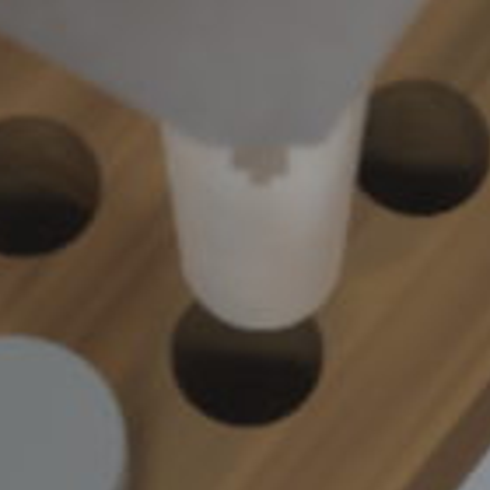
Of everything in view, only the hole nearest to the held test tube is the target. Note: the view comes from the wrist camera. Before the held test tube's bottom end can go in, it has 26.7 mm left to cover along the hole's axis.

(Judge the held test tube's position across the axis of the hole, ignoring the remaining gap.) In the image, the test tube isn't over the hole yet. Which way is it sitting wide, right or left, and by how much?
Right, 1 mm
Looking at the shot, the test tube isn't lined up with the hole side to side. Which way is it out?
Right
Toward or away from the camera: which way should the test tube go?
Toward the camera
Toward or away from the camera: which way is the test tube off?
Away from the camera
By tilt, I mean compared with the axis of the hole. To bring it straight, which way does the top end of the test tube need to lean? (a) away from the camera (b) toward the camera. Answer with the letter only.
a
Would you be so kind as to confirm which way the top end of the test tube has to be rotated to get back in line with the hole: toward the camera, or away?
Away
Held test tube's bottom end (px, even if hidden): [261, 253]
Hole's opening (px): [247, 353]
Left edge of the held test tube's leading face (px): [189, 252]
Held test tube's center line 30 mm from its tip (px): [262, 167]
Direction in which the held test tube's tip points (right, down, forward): [-0.11, 0.15, 0.98]
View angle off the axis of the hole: 16.3°
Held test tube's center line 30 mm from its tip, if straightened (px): [263, 128]
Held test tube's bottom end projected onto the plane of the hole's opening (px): [260, 338]
